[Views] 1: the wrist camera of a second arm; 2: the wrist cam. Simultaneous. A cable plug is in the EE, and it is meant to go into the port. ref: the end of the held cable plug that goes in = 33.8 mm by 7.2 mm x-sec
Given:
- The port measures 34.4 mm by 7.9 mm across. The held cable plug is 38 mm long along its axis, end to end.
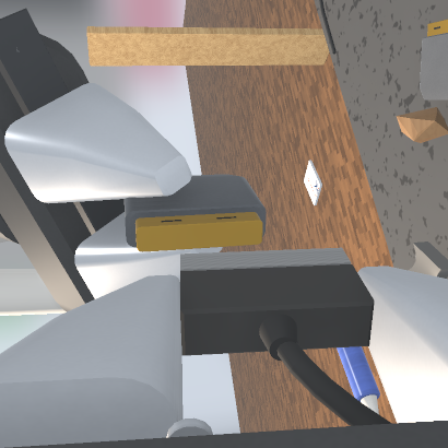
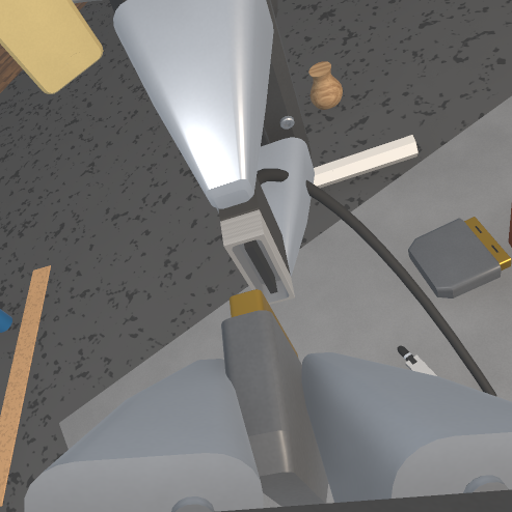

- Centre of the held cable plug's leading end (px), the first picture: [200, 236]
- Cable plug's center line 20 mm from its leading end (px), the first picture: [191, 208]
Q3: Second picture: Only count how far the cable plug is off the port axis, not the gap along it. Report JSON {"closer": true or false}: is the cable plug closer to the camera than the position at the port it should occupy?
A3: {"closer": true}
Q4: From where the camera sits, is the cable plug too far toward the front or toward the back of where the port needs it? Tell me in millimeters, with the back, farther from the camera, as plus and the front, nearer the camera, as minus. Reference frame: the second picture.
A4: -13.1 mm
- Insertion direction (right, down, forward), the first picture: [0.08, 0.39, -0.92]
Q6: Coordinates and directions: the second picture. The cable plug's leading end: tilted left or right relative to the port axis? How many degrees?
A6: 1° right
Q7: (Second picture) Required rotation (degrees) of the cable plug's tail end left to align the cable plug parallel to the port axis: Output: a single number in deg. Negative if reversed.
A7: -1
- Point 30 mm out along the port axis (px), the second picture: [281, 376]
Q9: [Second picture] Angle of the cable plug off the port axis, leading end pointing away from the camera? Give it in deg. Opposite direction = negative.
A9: 6
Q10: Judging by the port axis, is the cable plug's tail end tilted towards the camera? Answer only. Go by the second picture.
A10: Yes
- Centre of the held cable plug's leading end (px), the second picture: [266, 328]
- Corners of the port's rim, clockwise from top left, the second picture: [230, 247], [260, 238], [290, 297], [265, 303]
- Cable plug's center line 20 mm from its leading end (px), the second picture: [278, 408]
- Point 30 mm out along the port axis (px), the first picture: [247, 220]
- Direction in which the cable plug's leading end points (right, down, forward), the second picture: [-0.08, -0.84, 0.54]
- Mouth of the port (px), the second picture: [263, 274]
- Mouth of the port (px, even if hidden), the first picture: [261, 271]
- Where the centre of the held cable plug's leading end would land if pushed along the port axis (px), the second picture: [252, 249]
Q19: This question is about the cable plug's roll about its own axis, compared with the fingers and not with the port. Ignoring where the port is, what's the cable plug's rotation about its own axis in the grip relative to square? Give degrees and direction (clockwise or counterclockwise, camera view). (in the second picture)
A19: 22° counterclockwise
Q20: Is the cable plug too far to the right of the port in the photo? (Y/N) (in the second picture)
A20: N
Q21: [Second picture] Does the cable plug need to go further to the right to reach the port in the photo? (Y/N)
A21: Y
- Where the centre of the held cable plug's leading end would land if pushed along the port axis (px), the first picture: [204, 276]
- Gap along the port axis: 22.3 mm
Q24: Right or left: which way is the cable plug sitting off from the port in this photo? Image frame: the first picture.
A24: left
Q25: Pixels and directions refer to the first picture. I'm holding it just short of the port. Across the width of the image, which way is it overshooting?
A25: To the left.
